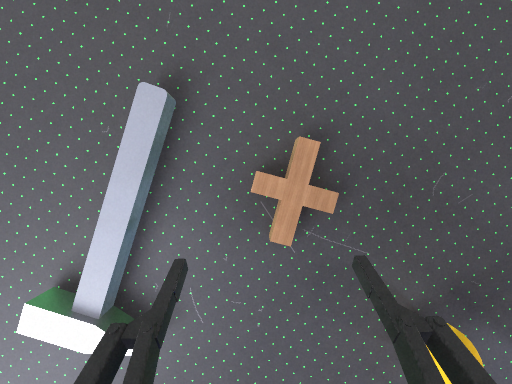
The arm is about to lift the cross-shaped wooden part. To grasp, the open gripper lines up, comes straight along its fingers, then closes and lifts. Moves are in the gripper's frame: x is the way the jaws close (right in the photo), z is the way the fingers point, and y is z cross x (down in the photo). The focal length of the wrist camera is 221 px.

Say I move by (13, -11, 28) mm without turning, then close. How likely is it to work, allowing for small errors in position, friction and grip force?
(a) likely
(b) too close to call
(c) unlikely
a

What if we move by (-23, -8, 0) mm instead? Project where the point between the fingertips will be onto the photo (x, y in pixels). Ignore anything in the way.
(234, 254)

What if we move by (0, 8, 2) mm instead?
(269, 268)

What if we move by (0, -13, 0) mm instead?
(270, 247)

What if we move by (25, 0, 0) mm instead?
(307, 261)

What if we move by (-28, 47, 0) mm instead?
(232, 307)
